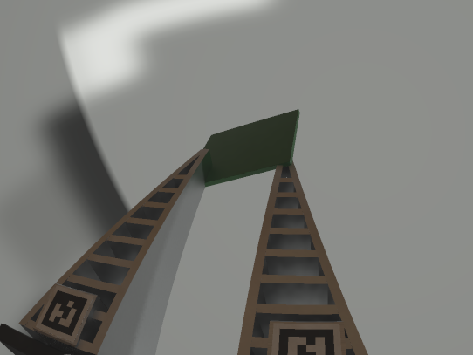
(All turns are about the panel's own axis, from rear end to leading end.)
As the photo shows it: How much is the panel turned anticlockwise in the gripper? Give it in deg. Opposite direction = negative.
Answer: 18
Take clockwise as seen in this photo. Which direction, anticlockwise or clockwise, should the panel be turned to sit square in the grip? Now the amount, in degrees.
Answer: Clockwise, 18°
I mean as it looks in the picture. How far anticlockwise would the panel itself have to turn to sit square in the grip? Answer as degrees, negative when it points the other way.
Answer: -18
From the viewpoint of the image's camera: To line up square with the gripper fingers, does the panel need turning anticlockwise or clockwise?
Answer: Clockwise
